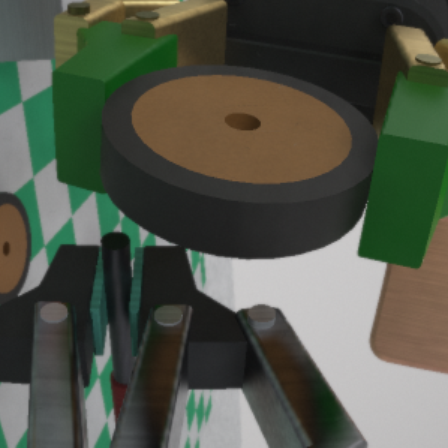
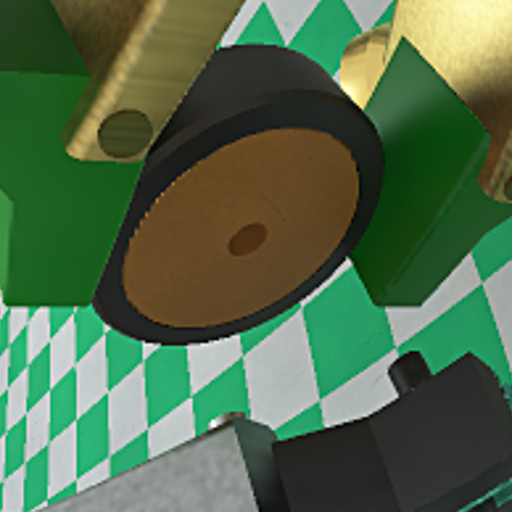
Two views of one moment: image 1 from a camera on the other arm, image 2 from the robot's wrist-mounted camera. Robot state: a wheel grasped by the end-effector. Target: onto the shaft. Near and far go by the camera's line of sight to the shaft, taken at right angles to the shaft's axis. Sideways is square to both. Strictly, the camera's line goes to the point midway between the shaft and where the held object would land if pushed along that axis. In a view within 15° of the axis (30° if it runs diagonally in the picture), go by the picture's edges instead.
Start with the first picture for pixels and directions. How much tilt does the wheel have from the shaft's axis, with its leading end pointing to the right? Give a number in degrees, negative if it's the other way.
-4.9
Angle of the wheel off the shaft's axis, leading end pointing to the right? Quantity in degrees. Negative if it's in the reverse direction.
-4.9
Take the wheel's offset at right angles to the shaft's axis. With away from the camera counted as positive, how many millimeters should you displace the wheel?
3.8 mm
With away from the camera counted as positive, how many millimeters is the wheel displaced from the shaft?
-3.8 mm
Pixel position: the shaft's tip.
(115, 240)
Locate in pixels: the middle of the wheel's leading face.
(234, 176)
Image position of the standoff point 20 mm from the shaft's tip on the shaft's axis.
(109, 141)
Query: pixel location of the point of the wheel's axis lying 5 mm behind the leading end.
(238, 148)
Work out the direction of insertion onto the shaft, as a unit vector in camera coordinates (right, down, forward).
[0.00, 0.91, 0.42]
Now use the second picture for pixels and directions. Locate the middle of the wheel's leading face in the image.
(248, 239)
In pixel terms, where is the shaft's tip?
(404, 364)
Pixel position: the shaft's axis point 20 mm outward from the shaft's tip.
(336, 248)
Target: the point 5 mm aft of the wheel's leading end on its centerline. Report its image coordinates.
(230, 210)
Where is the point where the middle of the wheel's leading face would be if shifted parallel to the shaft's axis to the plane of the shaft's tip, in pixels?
(303, 343)
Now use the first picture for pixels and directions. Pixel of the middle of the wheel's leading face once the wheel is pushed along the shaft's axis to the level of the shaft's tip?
(229, 254)
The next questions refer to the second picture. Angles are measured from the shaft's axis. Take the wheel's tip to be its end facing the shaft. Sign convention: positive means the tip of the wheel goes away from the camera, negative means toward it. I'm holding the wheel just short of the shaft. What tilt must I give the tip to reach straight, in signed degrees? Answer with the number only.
-4.8
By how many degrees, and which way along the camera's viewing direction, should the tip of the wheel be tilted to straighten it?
4.8° toward the camera
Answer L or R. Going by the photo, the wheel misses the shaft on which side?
L
